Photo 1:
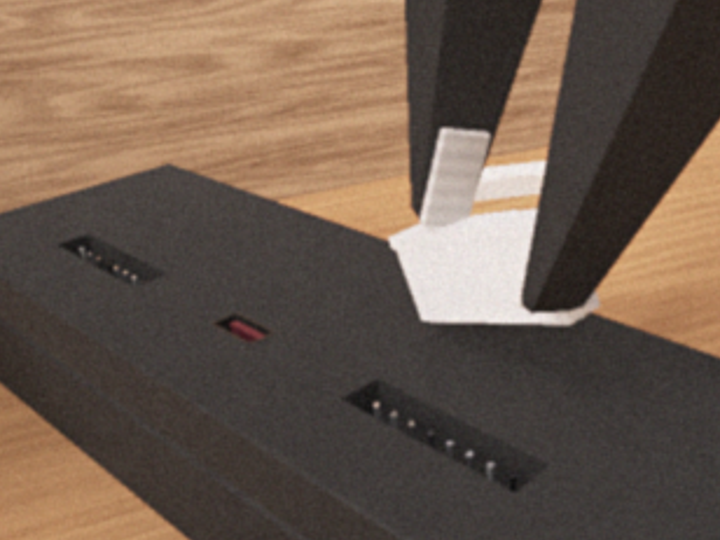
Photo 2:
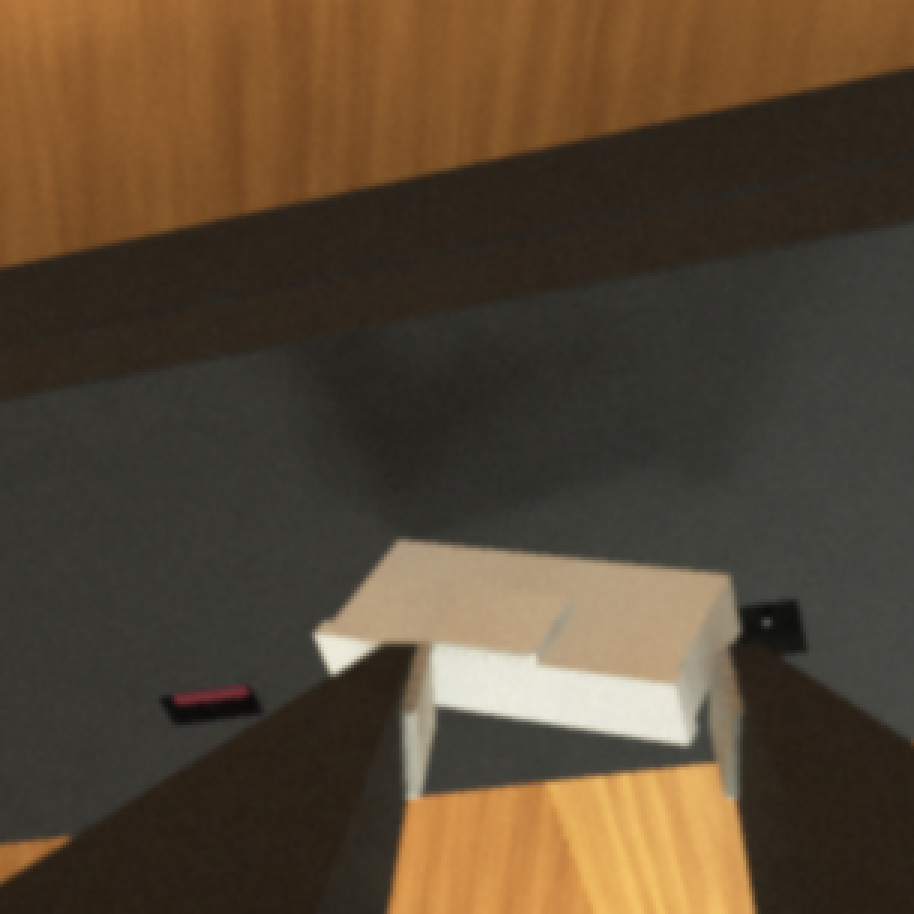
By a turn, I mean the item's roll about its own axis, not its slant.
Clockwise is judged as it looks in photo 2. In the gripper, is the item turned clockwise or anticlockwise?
anticlockwise

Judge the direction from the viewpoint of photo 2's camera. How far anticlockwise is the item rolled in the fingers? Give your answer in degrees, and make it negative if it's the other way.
14
